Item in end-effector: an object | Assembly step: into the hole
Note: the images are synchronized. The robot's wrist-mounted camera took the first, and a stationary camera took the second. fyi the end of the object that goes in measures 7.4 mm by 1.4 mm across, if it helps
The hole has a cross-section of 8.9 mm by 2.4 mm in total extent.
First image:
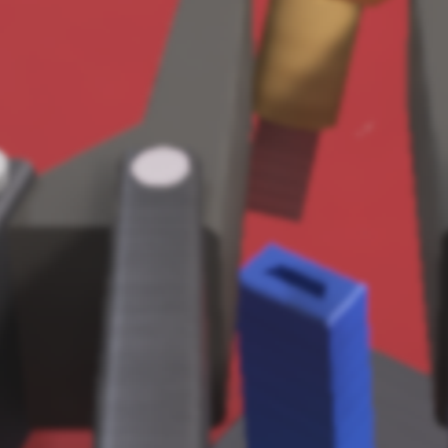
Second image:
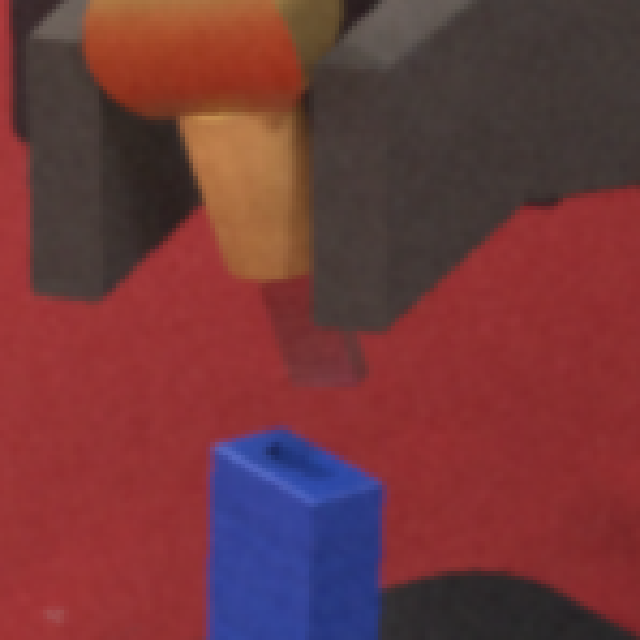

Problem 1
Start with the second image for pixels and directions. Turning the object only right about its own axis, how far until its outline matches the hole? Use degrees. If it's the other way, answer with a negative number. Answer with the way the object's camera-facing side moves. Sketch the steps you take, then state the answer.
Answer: Across its tip, its midline runs from (289, 383) to (366, 380)
Matched to the hole, that would run from (302, 371) to (353, 393)
So it's rolled about 30° right
Answer: -30

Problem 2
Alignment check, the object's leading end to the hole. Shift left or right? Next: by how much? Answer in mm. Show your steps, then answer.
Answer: Tip at (327, 382), hole at (297, 462)
Gap along the axis ≈ 8.3 mm
Pushed straight in, it lands at (324, 473)
Its miss has a component of 27.2 px right
Scale that way ≈ 12.02 px/mm
Offset = 27.2 / 12.02 = 2.3 mm
Answer: 2.3 mm left

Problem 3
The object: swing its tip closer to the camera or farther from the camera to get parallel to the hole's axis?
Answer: closer

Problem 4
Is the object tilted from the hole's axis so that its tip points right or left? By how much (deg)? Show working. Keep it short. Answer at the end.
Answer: Tip at (327, 382)
30 mm back along its center line: (226, 68)
If it were straight, that would be at (339, 38)
The difference has a component of 111.5 px left
At about 12.47 px/mm, that's 111.5 / 12.47 = 8.9 mm
Its top leans asin(8.9 / 30) = 17° that way, so its tip points right
Answer: 17 degrees right

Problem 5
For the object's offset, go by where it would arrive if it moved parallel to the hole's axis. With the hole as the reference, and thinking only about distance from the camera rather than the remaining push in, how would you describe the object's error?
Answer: Closer to the camera than the target

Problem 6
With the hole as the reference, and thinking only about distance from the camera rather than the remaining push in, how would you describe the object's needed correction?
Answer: Further from the camera
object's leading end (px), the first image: (270, 213)
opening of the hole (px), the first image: (298, 280)
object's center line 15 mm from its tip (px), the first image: (296, 91)
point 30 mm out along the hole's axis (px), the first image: (283, 56)
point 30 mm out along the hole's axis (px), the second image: (308, 124)
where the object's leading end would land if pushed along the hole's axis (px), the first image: (274, 272)
